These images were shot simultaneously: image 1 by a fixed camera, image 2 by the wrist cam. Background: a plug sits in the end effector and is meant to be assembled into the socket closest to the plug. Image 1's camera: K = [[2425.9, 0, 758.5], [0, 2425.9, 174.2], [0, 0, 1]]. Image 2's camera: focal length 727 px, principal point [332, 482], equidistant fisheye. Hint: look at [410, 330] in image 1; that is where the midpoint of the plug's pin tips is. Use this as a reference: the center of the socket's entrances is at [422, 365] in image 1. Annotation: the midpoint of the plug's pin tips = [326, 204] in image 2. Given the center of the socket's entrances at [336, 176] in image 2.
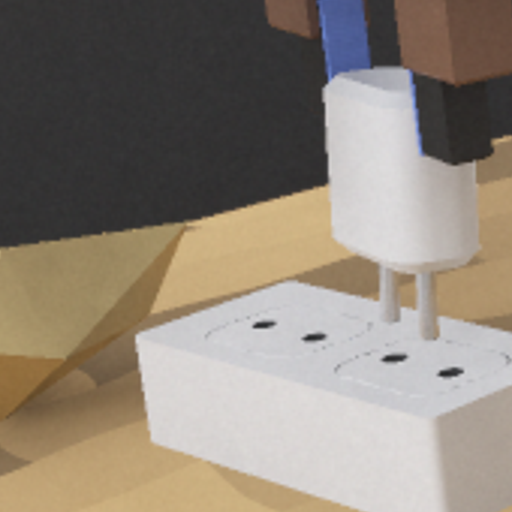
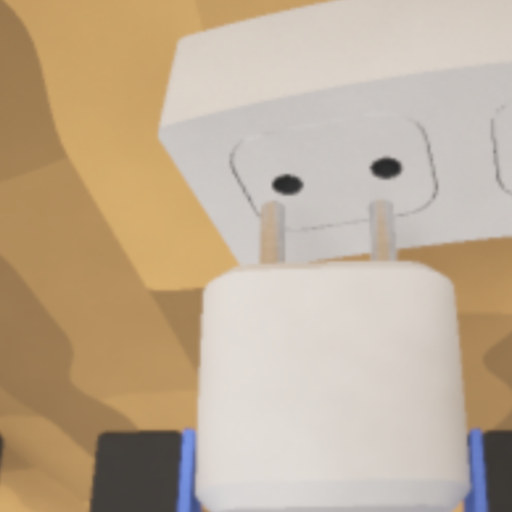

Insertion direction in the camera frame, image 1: [0.08, 0.96, 0.26]
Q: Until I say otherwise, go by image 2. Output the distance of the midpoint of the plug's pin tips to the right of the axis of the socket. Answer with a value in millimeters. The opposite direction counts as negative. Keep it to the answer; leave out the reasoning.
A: -2
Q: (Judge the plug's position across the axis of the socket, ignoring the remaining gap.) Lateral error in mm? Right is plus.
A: -2 mm
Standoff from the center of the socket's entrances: 9 mm
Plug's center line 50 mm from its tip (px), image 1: [397, 106]
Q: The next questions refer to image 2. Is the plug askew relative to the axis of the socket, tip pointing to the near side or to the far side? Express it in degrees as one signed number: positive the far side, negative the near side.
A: -5
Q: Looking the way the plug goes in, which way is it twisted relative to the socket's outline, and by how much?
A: Clockwise, 14°
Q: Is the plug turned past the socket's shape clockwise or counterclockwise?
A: clockwise
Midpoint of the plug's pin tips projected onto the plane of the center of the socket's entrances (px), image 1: [415, 370]
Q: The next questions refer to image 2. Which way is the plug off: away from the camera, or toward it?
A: toward
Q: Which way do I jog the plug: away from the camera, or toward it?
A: away
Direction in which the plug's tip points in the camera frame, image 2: [-0.02, -0.97, 0.24]
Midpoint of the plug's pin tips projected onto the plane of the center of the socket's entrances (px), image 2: [327, 167]
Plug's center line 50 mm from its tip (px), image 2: [332, 479]
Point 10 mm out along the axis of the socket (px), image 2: [336, 216]
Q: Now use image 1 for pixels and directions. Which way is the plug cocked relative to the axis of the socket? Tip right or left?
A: Left
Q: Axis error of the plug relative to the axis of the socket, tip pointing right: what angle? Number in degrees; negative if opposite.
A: -4
